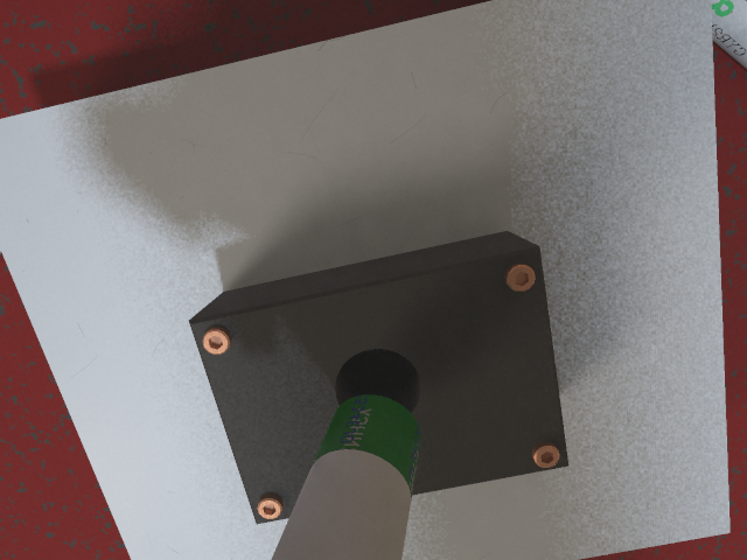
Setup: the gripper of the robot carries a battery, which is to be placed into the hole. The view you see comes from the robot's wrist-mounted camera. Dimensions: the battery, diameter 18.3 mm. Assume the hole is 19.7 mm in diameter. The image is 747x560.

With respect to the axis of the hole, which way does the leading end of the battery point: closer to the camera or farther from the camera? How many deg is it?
closer, 9 deg
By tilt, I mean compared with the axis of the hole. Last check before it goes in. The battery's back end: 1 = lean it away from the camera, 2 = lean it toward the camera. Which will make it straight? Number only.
2
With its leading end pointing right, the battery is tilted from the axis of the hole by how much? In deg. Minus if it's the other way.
+12
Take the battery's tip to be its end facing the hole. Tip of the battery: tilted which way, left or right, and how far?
12° to the right
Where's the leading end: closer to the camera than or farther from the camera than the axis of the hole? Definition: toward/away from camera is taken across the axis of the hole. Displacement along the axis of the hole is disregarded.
farther
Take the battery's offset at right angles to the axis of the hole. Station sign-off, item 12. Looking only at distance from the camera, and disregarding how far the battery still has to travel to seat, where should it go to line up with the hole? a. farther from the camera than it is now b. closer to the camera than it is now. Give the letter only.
b
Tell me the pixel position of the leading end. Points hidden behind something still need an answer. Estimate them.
(376, 430)
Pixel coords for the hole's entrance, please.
(378, 388)
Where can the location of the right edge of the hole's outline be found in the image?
(420, 388)
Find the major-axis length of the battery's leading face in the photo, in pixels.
90 px
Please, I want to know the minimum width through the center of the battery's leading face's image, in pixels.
68 px
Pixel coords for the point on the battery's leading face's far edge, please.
(378, 464)
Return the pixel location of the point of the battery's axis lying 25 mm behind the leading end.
(343, 541)
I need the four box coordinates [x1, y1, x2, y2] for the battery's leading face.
[333, 393, 421, 465]
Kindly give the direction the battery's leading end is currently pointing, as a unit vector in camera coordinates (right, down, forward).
[0.21, -0.39, 0.90]
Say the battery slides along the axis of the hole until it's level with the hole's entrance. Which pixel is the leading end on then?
(376, 399)
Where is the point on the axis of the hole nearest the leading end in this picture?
(378, 418)
